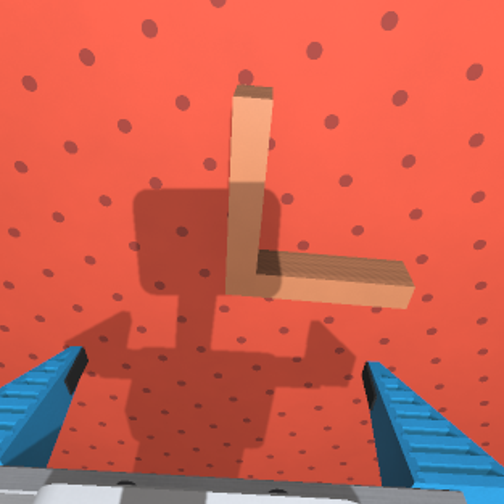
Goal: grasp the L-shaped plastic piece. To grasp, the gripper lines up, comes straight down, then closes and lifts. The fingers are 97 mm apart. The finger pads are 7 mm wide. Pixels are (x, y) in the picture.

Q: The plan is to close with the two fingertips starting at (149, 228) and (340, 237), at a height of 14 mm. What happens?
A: It's held firmly, and lifts cleanly.
